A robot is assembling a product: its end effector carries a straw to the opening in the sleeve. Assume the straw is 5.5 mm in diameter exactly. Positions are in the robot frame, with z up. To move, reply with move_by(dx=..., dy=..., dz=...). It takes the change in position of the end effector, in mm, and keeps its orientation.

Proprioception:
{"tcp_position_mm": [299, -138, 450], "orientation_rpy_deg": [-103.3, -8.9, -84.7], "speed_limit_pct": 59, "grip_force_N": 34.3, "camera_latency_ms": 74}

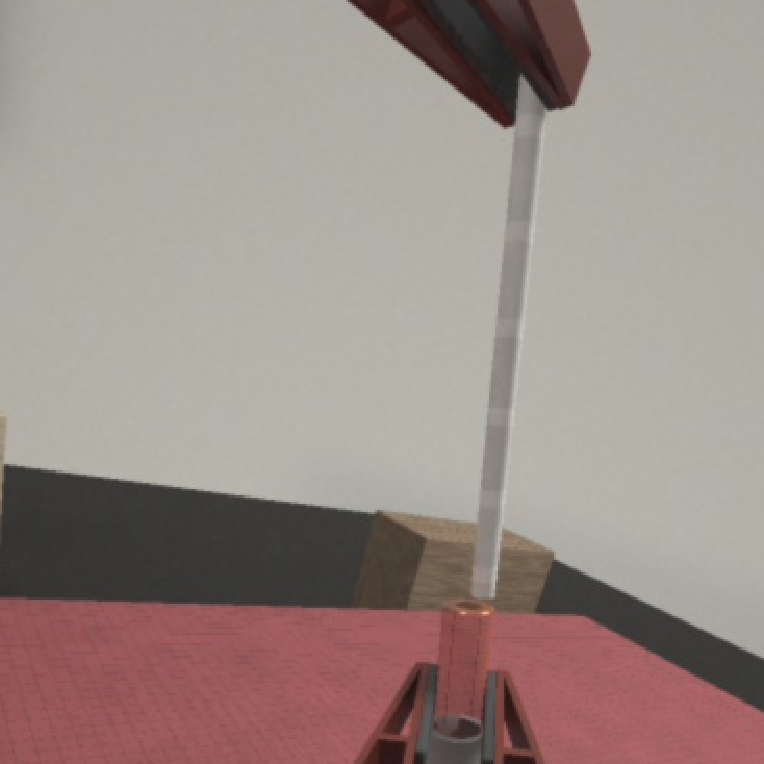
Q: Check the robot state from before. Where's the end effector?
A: [299, -138, 450]
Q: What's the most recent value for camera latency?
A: 74 ms
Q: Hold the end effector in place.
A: move_by(dx=0, dy=0, dz=0)
